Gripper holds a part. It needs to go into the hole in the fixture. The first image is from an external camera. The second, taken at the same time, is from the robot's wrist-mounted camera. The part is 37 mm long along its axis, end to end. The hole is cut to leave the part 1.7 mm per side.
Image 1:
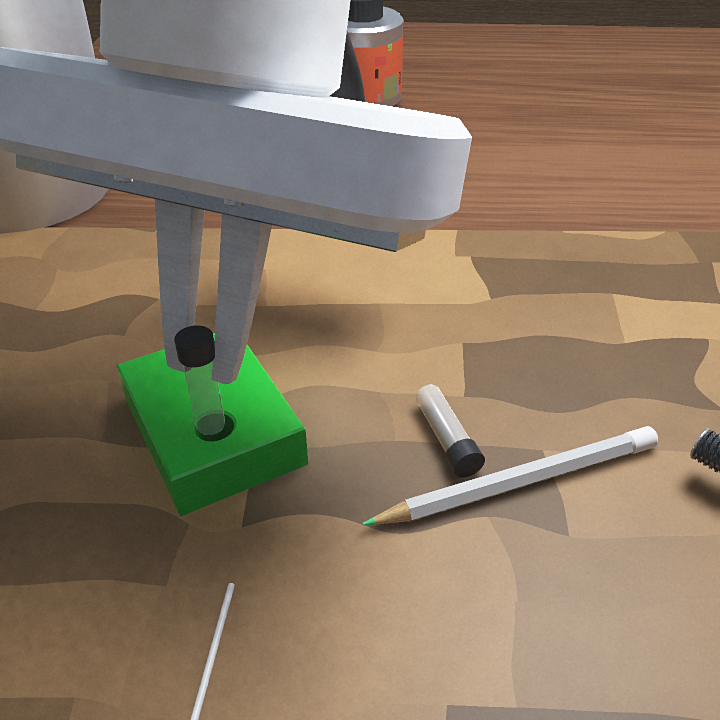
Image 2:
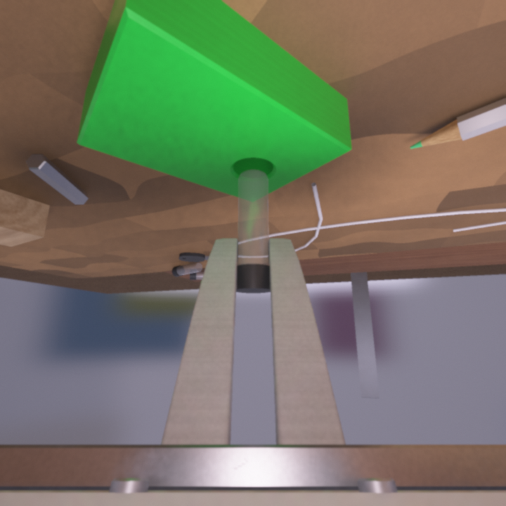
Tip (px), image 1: (210,425)
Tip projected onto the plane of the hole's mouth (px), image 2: (253,173)
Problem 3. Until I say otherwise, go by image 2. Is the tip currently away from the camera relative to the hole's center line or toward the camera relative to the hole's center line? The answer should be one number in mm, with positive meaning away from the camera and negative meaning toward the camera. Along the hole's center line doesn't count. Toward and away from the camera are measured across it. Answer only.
2
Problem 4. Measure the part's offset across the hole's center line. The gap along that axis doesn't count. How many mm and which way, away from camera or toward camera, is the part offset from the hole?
2 mm away from the camera.
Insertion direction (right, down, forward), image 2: [0.00, -0.97, 0.26]
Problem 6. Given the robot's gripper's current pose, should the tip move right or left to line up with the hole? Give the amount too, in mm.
0 mm
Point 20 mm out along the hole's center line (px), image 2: (253,229)
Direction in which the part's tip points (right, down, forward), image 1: [0.00, 0.76, 0.65]
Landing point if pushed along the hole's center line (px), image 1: (211,428)
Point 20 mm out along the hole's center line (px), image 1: (205,380)
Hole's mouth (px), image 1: (213,425)
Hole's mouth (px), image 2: (253,170)
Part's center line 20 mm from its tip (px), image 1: (202,380)
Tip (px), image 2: (253,176)
